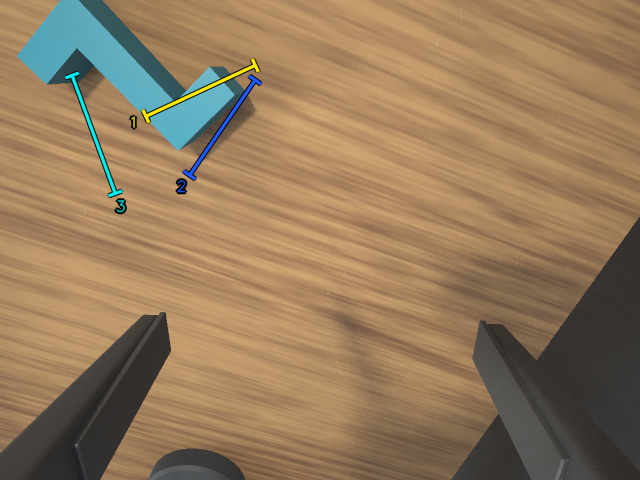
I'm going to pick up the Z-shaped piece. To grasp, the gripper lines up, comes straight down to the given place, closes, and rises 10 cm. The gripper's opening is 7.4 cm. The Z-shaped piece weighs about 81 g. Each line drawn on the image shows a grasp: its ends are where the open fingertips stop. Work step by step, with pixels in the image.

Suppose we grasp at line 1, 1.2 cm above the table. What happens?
Open fingertips: (145, 116) and (255, 65)
Way in: clear.
The fingers overlap it by 2.1 cm from their tips.
Width at the pads: 5.3 cm
Once gripped, the pads press on it about 20° from head-on.
Weight: about 81 g
Center of mass: (139, 75), 3.0 cm horizontally from the middle of where it's gripped
The pads can hold that.
Answer: It's held firmly, and lifts cleanly.
